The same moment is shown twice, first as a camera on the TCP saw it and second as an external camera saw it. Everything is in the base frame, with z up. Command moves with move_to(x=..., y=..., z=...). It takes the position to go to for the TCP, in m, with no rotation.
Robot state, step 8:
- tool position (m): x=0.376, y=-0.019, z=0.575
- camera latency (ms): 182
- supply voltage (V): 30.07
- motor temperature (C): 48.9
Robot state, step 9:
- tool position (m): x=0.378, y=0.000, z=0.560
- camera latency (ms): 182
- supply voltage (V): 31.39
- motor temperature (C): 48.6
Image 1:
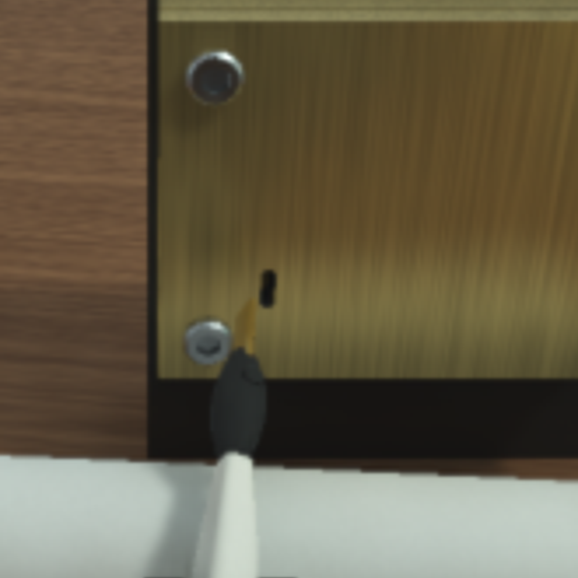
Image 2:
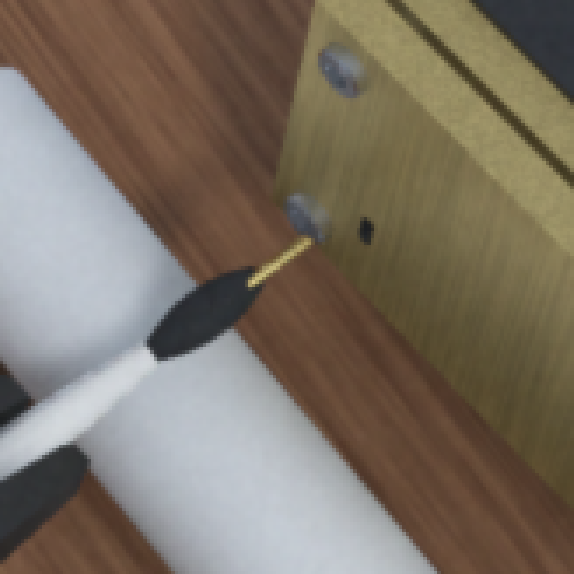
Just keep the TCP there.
move_to(x=0.378, y=0.000, z=0.560)
